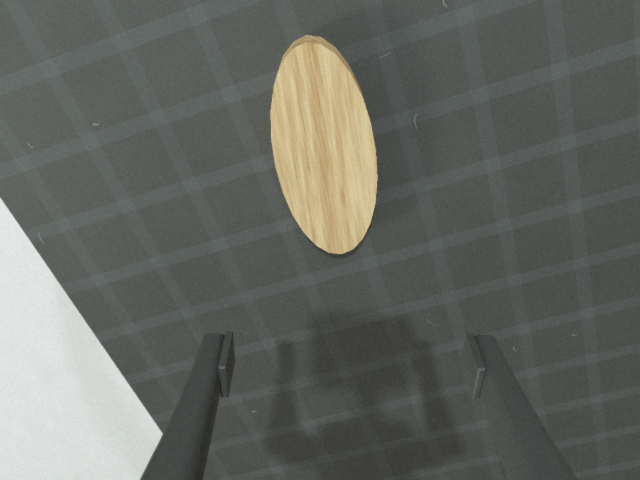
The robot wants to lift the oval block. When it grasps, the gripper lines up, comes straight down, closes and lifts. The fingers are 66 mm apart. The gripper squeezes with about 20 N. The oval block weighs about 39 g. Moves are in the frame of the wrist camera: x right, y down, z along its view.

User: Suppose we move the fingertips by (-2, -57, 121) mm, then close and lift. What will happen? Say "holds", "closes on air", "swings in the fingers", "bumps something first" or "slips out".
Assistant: holds

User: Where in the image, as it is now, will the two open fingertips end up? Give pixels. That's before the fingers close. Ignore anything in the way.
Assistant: (267, 186) and (398, 187)

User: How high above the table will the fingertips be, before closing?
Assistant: 9 mm

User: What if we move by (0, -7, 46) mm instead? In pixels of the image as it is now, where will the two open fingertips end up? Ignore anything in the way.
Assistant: (253, 302) and (431, 304)

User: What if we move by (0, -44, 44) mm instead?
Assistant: (252, 203) and (432, 205)

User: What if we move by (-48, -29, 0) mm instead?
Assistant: (68, 245) and (297, 247)

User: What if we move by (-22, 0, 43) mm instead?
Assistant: (191, 323) and (372, 324)
